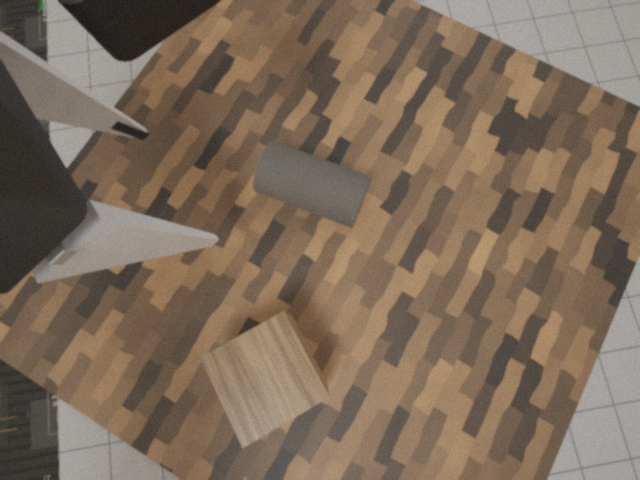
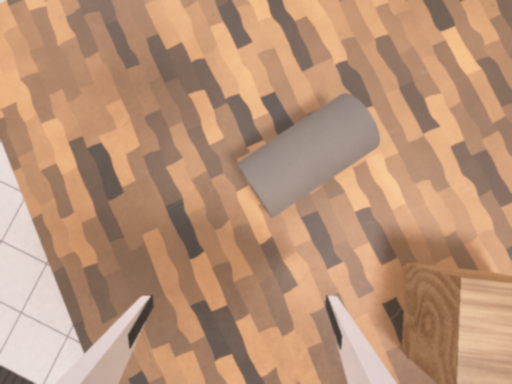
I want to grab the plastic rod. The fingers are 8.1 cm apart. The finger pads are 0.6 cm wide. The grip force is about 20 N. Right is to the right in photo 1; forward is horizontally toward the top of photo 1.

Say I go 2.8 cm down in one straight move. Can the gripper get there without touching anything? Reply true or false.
true
